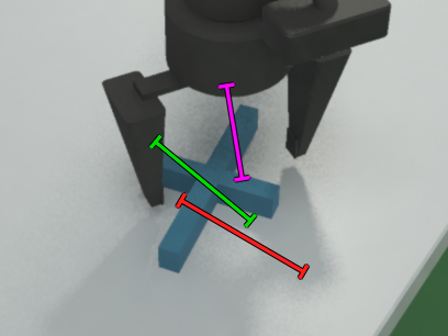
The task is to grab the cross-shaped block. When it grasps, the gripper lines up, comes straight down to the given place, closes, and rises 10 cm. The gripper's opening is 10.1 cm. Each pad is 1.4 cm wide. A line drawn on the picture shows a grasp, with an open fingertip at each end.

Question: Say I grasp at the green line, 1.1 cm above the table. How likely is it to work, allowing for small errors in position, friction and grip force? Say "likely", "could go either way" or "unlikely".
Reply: likely
